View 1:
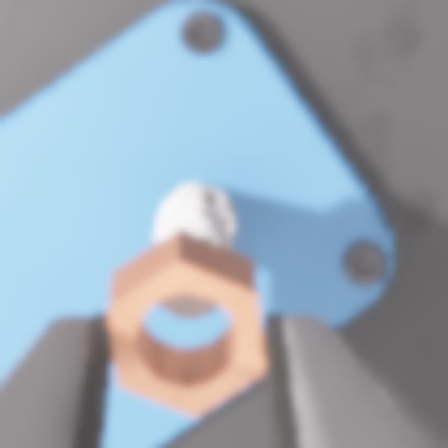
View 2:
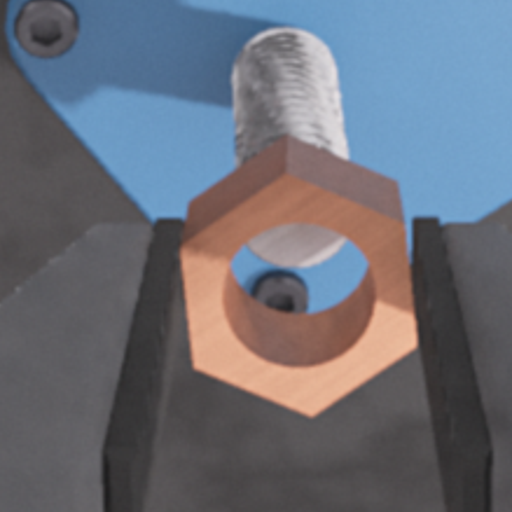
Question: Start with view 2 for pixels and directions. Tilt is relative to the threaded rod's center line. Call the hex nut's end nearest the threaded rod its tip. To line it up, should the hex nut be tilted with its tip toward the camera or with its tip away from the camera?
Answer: Tilt it 9.2° with its tip toward the camera.
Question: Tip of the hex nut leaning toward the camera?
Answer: No
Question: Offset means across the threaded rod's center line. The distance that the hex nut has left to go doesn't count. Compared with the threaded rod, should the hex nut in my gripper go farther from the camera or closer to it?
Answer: It should go farther from the camera.
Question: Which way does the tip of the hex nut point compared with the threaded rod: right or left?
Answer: Right
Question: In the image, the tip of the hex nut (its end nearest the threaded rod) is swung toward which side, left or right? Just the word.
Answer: right
